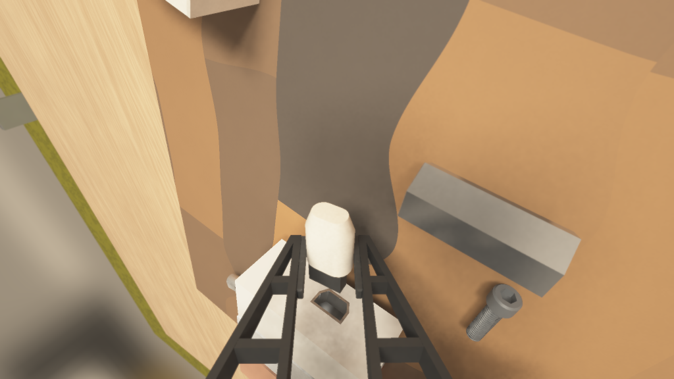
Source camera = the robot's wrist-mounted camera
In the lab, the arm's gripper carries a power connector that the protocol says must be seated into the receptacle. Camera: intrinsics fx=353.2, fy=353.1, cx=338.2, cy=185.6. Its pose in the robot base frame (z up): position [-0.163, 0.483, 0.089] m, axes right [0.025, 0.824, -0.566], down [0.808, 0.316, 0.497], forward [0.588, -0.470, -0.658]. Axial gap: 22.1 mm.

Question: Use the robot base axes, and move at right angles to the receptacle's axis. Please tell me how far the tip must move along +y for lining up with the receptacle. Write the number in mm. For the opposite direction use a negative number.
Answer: 1.6
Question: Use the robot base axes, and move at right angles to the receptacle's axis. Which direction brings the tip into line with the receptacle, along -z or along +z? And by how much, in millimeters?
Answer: 4.4 mm -z
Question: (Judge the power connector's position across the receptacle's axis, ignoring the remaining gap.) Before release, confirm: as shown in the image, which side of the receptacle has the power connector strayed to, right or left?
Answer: Left
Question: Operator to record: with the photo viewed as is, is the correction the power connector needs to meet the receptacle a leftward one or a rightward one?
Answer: Rightward
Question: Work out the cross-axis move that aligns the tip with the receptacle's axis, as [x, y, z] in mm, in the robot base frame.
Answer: [0.3, 1.6, -4.4]
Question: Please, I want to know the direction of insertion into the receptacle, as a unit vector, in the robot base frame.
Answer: [0.98, -0.20, 0.00]
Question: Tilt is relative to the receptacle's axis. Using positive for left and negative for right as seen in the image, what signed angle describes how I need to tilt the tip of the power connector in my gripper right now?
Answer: 8°
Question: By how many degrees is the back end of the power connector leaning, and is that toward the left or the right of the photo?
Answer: 8°, toward the left.
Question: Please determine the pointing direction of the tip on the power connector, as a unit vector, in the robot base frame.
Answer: [1.00, -0.04, 0.01]
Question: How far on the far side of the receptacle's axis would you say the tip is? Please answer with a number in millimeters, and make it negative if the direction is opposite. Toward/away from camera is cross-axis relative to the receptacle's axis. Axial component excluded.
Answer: -3.4
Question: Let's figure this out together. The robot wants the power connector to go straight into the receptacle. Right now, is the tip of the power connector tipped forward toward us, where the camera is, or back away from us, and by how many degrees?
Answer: Forward toward us, 4 degrees.
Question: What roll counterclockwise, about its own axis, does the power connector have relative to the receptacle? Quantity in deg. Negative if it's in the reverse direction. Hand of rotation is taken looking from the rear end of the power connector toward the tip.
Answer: 5
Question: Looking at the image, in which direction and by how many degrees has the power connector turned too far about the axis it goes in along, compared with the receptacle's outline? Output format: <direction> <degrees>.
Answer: counterclockwise 5
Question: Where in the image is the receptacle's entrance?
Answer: (332, 303)
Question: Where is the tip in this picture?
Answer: (329, 278)
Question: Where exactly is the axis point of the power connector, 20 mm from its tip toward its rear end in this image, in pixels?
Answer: (329, 239)
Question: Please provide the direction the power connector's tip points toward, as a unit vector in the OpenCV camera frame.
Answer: [-0.02, 0.80, 0.60]
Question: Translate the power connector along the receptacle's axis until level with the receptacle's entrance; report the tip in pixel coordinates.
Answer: (322, 309)
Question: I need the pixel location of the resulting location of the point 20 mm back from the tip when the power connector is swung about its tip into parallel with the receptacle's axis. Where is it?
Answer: (337, 244)
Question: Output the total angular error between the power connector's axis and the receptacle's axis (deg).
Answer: 9
